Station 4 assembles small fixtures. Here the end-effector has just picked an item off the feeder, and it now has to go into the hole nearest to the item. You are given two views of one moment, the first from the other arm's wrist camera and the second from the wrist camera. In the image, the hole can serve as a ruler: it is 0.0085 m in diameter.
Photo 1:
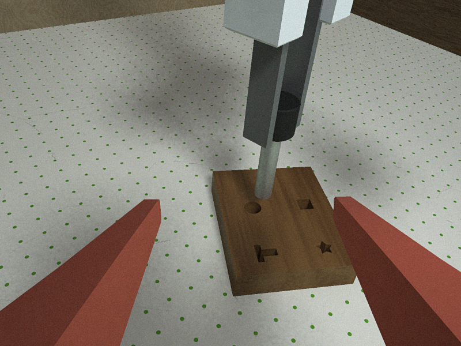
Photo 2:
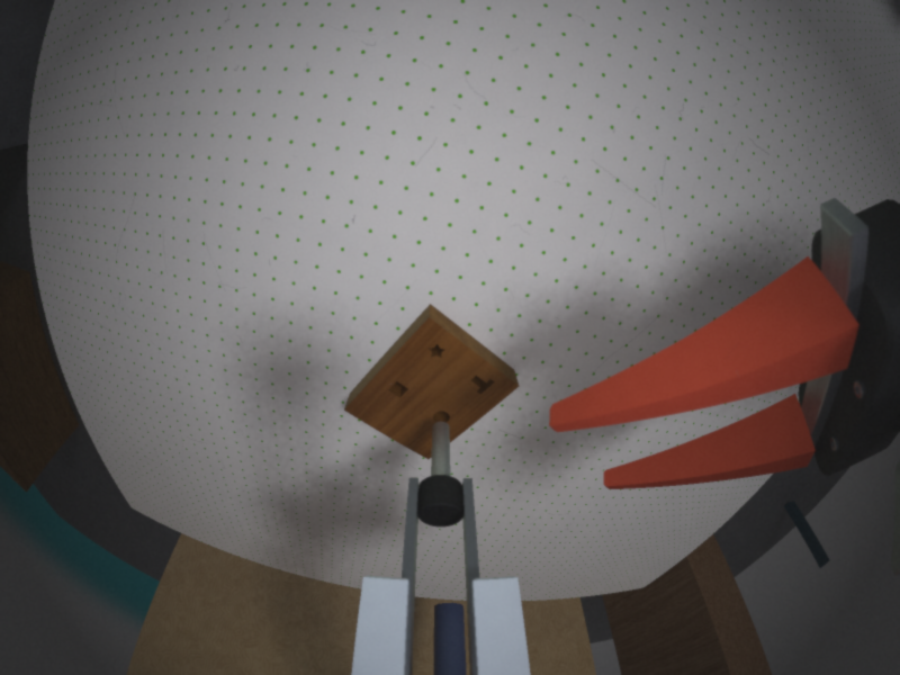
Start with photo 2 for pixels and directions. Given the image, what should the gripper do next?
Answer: Move the item 4.0 mm further from the camera. Then guide it straight in.

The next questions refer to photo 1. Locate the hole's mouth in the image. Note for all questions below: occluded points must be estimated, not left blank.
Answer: x=252, y=207

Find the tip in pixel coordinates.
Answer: x=262, y=195

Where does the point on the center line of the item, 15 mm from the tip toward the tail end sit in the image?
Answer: x=266, y=170

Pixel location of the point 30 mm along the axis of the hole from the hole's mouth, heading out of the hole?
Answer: x=260, y=158

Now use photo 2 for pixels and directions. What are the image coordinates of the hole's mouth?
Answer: x=441, y=417

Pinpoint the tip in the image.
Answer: x=440, y=426

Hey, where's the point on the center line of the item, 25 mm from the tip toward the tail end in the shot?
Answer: x=440, y=466

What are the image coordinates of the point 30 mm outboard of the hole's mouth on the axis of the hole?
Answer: x=441, y=462

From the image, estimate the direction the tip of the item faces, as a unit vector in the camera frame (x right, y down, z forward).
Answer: [-0.02, -0.49, 0.87]

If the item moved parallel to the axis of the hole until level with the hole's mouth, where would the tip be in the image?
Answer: x=441, y=411

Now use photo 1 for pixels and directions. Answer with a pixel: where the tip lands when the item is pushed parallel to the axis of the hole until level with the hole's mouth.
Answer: x=259, y=211
